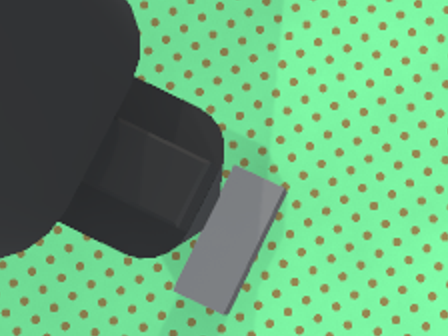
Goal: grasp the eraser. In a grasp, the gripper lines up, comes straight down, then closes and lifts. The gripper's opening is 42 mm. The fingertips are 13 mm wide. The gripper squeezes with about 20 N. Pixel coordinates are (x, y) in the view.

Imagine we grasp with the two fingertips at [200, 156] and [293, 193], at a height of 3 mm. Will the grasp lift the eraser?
Yes
